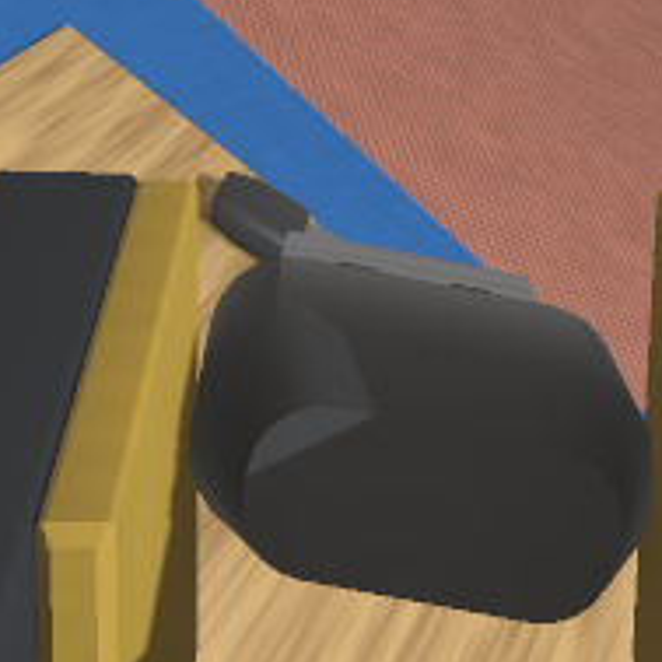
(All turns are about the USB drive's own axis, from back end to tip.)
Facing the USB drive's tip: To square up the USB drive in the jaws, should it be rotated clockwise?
Yes
